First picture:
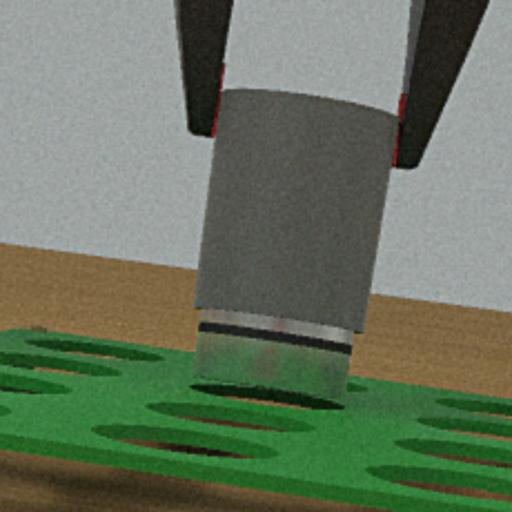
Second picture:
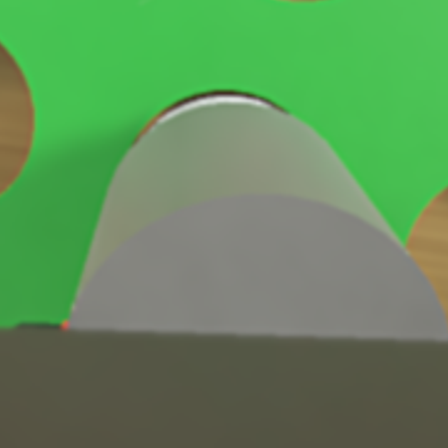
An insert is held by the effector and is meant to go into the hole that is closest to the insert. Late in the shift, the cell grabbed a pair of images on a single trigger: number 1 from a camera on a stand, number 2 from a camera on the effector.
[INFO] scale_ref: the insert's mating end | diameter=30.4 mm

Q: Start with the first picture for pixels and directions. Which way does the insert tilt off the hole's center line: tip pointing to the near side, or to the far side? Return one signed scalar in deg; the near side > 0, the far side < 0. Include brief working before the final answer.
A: If it were straight, the insert would be seen about 85° from end-on
It's seen about 91° from end-on
Its tail end leans 91 - 85 = 6° to the far side, so its tip points to the near side
Final answer: 6
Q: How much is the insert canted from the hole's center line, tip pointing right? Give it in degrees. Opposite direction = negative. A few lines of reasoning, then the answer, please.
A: Tip at (267, 387)
50 mm back along its center line: (305, 137)
If it were straight, that would be at (300, 135)
The difference has a component of 4.7 px right
At about 5.05 px/mm, that's 4.7 / 5.05 = 0.9 mm
Its tail end leans asin(0.9 / 50) = 1° that way, so its tip points left
Final answer: -1
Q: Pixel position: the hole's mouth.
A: (267, 396)
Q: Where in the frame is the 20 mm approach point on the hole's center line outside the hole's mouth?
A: (280, 295)
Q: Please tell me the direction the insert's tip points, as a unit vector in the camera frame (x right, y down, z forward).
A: [-0.15, 0.98, -0.15]
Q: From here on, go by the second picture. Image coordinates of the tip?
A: (224, 195)
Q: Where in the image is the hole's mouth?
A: (222, 192)
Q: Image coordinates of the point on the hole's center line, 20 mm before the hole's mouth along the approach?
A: (234, 223)
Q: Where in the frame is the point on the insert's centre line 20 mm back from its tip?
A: (231, 242)
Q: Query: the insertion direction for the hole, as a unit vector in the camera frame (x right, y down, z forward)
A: [0.00, -0.24, 0.97]
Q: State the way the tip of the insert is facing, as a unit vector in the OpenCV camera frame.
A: [0.03, -0.33, 0.94]
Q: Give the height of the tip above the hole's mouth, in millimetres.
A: 1.7
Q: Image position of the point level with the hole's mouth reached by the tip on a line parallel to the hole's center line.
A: (223, 193)
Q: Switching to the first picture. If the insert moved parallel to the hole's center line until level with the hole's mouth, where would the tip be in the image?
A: (266, 396)
